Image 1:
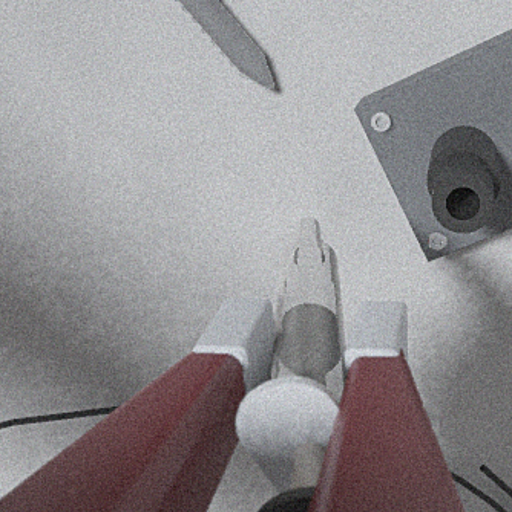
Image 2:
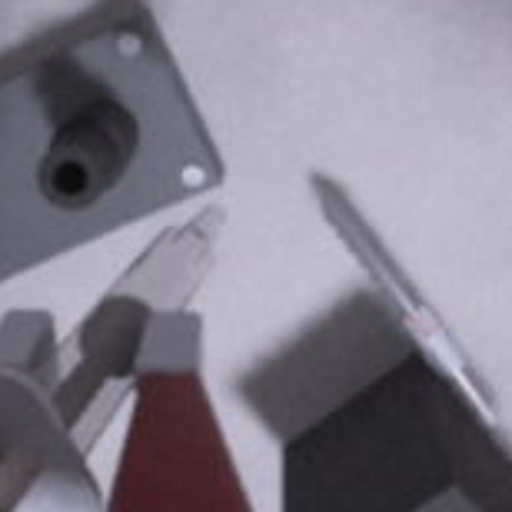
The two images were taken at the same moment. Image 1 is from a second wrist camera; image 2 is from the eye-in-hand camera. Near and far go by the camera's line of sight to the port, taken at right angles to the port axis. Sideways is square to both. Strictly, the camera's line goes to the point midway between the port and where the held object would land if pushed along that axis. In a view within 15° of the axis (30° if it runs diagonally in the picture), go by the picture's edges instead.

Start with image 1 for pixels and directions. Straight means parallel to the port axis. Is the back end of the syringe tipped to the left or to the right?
right
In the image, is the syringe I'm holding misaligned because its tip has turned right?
No
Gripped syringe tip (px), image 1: (308, 227)
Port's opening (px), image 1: (462, 203)
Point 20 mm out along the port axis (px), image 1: (461, 233)
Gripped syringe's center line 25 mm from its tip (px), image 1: (309, 274)
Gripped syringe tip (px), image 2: (214, 215)
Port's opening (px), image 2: (69, 178)
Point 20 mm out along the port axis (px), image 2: (46, 208)
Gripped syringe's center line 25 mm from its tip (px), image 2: (174, 265)
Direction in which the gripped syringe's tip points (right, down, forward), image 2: [0.20, -0.48, 0.85]
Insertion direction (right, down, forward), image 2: [0.01, -0.50, 0.87]
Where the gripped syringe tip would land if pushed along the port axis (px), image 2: (221, 183)
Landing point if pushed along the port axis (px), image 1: (325, 196)
